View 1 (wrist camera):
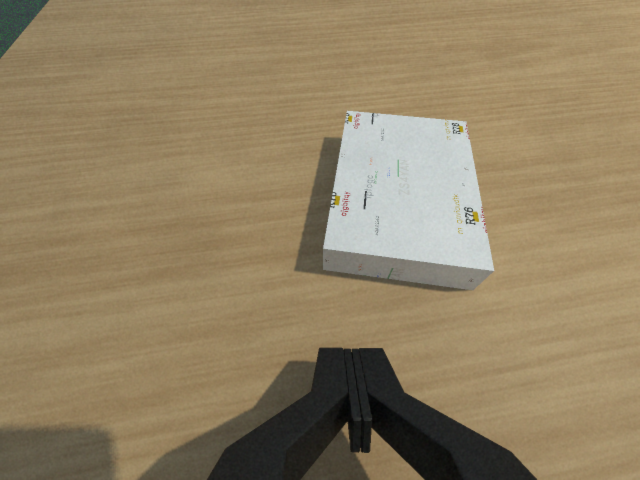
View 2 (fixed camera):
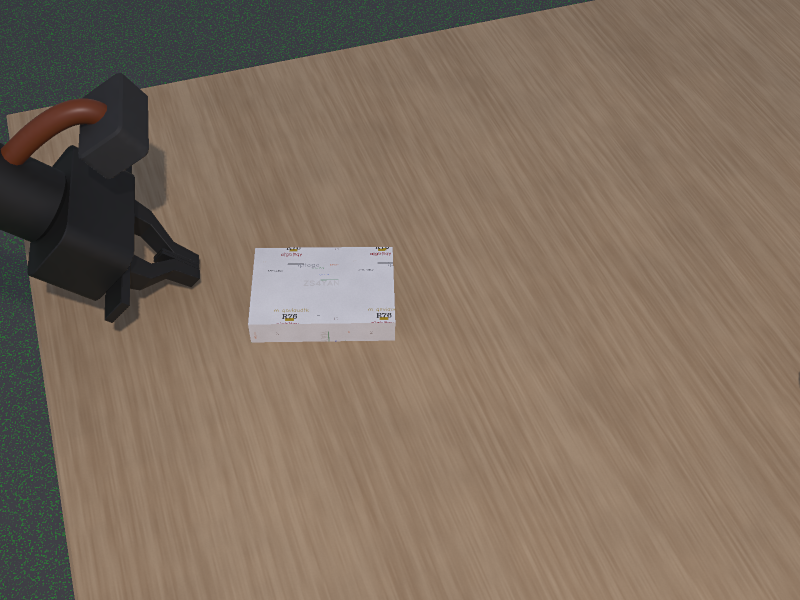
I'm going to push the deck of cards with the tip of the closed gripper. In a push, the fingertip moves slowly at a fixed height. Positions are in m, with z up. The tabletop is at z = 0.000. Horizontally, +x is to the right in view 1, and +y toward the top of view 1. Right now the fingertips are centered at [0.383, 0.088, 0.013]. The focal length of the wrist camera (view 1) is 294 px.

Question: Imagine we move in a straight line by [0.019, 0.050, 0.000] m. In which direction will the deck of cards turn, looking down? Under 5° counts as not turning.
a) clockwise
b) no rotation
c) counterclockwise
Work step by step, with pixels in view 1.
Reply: The push goes from [350, 361] to [388, 238].
In view 1, it goes mostly up.
The center of mass is at [401, 188]. Projected to the push's height, it's at [403, 183].
The push's line passes through the center of mass.
Pushing up, through the center of mass, slides it with almost no turn.
Answer: b
